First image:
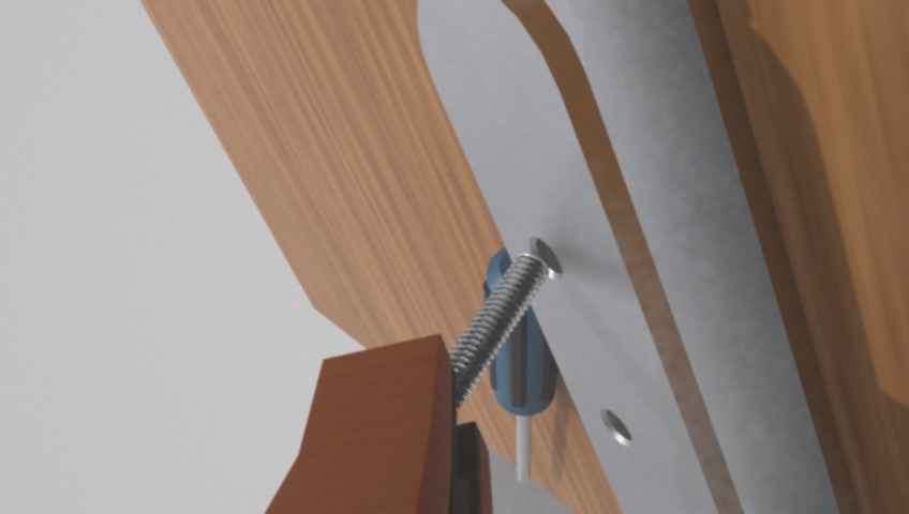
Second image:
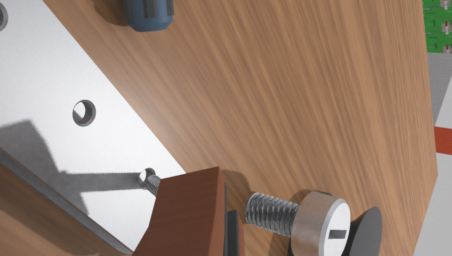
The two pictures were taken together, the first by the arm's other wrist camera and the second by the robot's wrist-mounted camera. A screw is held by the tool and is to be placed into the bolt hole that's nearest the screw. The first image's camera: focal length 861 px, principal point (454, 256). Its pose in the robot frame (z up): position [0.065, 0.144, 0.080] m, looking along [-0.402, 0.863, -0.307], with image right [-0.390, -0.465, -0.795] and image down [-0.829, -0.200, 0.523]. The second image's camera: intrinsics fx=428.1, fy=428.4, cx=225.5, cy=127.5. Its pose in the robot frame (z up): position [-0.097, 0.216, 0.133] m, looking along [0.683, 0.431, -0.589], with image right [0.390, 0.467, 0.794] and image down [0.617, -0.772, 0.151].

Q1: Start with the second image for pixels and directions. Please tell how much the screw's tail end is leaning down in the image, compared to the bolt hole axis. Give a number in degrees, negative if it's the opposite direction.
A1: 10

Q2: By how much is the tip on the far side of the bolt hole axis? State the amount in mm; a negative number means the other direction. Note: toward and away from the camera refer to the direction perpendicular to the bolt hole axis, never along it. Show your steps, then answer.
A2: The second image: tip at (152, 182), bolt hole at (147, 178)
The first image: tip at (534, 264), bolt hole at (545, 258)
Let g be the gap along the axis, d the offset away from the second image's camera, and s the offset downward in the second image
s ≈ 0.7 mm
In the second image it looks 2.0 mm out along the axis: 0.71 g + 0.7 d = 2.0
In the first image it looks -0.3 mm across the axis (down is positive): -0.99 d + 0.15 s = -0.3
Solving: g = 2.4 mm, d = 0.4 mm
Final answer: 0.4

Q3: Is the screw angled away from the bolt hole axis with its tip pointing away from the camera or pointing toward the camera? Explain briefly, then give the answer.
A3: Tip at (152, 182)
10 mm back along its center line: (164, 192)
If it were straight, that would be at (173, 189)
The difference has a component of 6.0 px toward the camera
At about 2.03 px/mm, that's 6.0 / 2.03 = 3.0 mm
Its tail end leans asin(3.0 / 10) = 17° that way, so its tip points away from the camera
Final answer: away

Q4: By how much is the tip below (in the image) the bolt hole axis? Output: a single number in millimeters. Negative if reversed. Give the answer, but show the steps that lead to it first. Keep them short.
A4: Tip at (152, 182), bolt hole at (147, 178)
Gap along the axis ≈ 2.4 mm
Pushed straight in, it lands at (147, 181)
Its miss has a component of 2.2 px down in the image
Scale that way ≈ 2.93 px/mm
Offset = 2.2 / 2.93 = 0.8 mm
Final answer: 0.8
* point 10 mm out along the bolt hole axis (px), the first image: (495, 292)
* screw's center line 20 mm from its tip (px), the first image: (465, 364)
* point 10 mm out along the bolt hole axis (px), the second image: (168, 185)
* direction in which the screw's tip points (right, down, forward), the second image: [-0.54, -0.21, 0.82]
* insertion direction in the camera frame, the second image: [-0.79, -0.15, 0.59]
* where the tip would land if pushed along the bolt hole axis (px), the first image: (546, 256)
